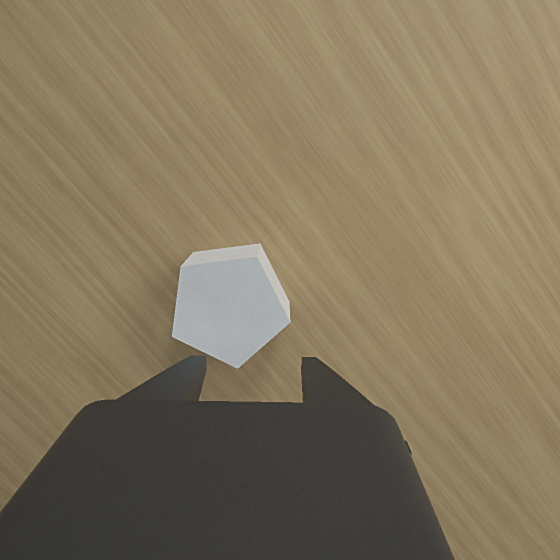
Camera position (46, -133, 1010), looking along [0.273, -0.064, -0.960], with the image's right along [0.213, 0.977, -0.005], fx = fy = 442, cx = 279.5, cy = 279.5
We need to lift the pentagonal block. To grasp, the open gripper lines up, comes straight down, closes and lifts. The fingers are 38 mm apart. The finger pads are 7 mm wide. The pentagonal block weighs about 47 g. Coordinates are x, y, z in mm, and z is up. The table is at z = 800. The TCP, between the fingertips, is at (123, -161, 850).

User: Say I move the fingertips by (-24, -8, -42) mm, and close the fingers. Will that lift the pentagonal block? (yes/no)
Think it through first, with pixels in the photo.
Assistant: Open fingertips: (191, 281) and (270, 282)
Their height above the table: 8 mm
Way in: a finger hits the pentagonal block at (269, 301).
Answer: no

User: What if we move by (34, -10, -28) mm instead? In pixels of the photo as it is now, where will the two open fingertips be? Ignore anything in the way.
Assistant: (214, 402) and (293, 403)

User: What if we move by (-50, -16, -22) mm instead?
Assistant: (148, 239) and (238, 240)
